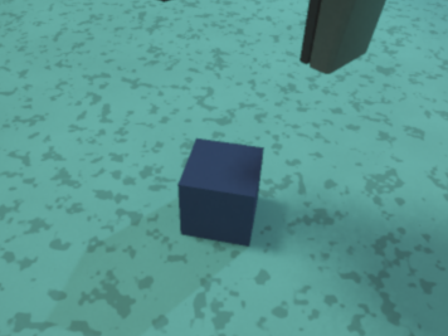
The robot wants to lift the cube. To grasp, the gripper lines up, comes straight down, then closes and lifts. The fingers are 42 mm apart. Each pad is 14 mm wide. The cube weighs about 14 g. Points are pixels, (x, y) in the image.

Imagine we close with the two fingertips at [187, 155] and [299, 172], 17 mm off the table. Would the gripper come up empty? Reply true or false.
false
